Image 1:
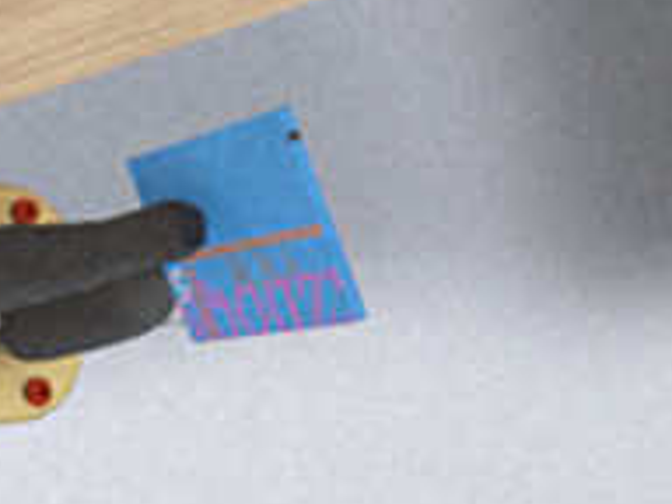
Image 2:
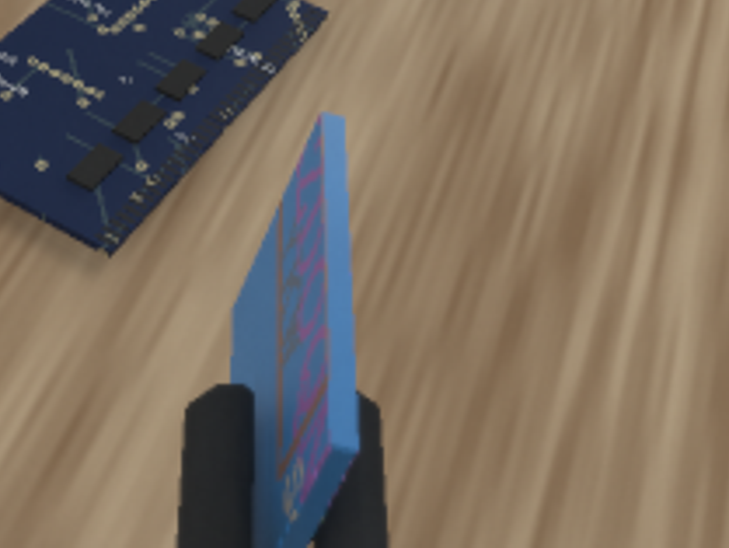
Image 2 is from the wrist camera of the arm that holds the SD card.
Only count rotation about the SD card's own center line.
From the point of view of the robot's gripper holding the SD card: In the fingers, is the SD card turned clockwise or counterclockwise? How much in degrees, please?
18 degrees clockwise
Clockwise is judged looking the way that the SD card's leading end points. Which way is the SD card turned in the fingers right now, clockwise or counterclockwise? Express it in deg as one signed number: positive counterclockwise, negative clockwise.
-18
